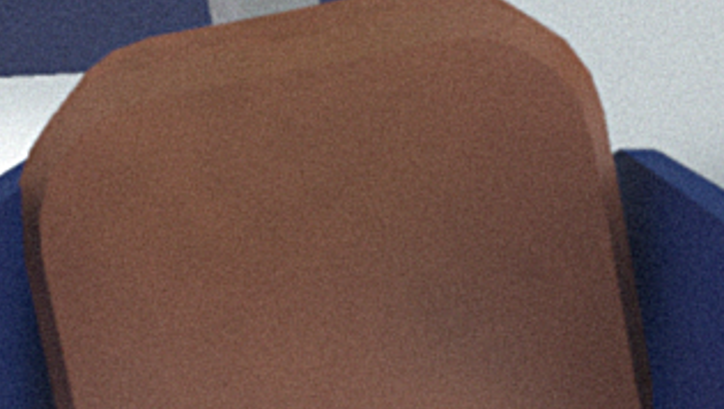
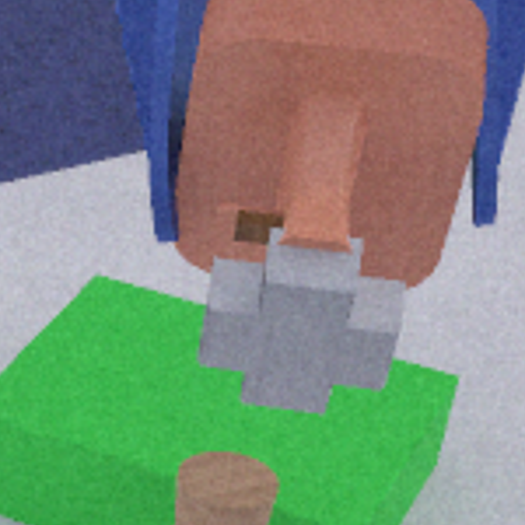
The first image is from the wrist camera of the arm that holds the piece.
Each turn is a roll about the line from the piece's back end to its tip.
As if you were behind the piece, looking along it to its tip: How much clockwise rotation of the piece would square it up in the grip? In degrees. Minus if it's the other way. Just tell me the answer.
+10.5
